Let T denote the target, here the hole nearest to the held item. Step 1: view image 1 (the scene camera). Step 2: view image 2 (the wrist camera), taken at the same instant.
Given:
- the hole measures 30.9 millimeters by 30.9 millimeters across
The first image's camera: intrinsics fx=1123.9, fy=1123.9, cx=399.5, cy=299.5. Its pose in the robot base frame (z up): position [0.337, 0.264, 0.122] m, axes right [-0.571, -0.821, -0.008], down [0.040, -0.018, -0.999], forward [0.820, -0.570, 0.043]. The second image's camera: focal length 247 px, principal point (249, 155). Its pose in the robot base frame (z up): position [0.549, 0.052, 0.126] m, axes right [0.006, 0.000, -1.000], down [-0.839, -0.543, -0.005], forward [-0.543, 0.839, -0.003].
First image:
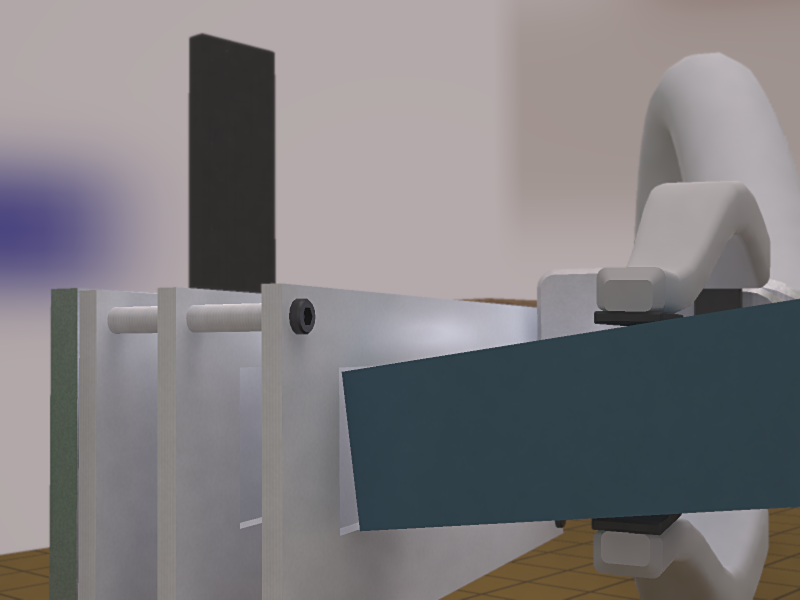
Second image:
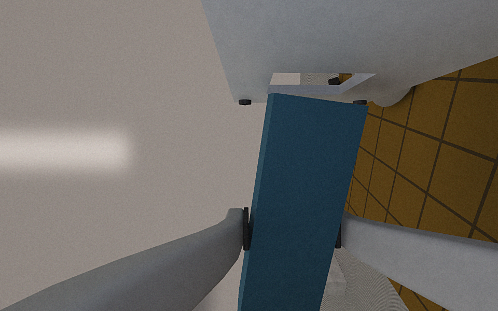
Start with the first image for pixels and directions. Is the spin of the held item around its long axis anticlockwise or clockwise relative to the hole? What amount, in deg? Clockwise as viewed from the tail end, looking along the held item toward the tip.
0°
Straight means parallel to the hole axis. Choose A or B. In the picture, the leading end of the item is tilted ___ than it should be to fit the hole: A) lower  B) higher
A
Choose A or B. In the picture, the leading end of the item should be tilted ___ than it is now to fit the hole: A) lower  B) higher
B
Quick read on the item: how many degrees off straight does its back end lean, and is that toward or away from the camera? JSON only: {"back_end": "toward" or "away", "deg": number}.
{"back_end": "toward", "deg": 11}
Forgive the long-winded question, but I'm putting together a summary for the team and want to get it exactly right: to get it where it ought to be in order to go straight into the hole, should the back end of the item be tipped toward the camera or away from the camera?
Away
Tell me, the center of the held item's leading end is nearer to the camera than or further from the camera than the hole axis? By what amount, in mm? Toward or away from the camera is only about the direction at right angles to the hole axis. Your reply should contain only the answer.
nearer, 0.5 mm
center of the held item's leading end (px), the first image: (396, 444)
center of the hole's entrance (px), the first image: (376, 444)
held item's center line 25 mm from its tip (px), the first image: (507, 432)
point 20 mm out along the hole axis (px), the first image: (471, 447)
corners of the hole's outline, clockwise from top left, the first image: (339, 367), (407, 364), (409, 512), (340, 535)
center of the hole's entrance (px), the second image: (312, 85)
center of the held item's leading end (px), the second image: (310, 99)
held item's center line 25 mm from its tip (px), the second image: (298, 164)
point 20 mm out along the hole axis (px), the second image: (311, 141)
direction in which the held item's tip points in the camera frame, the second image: [0.13, -0.96, -0.22]
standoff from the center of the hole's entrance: 4.8 mm
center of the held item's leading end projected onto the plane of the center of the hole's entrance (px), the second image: (310, 85)
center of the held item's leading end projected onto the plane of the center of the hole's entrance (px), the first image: (375, 443)
